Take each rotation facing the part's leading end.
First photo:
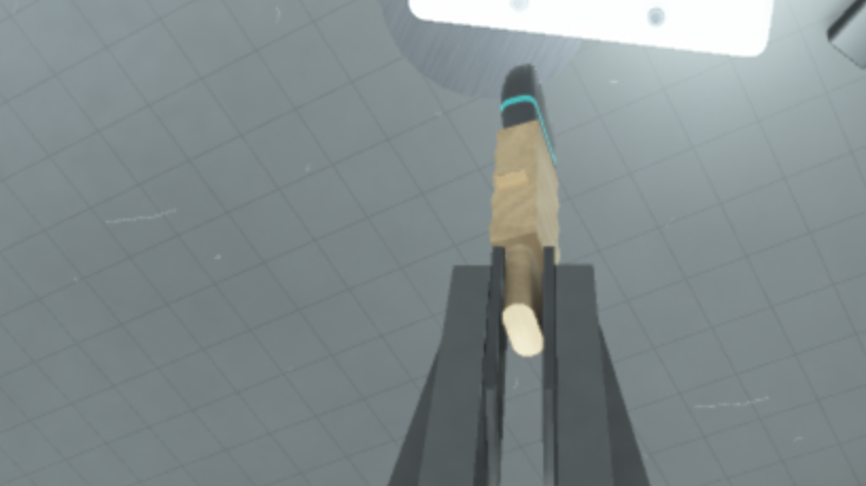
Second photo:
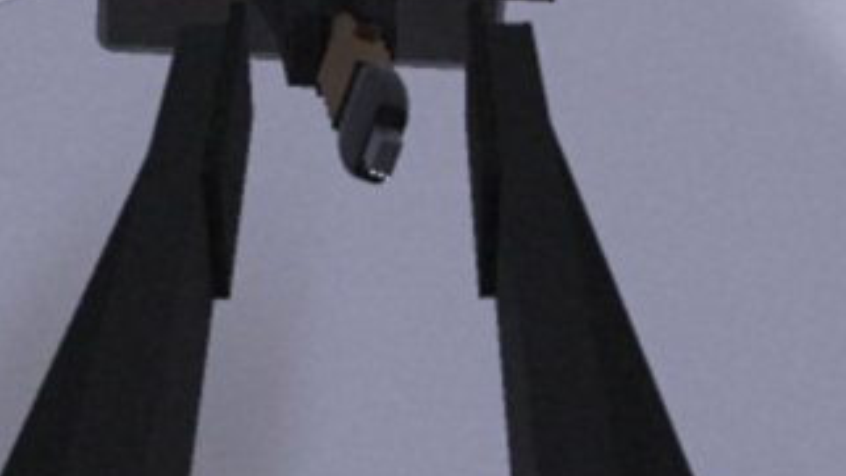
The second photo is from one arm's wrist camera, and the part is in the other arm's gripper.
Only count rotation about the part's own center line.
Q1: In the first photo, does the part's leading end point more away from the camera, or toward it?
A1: Away

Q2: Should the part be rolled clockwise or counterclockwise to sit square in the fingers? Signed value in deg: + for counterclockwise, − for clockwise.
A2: 16

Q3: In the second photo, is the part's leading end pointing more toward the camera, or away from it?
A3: Toward
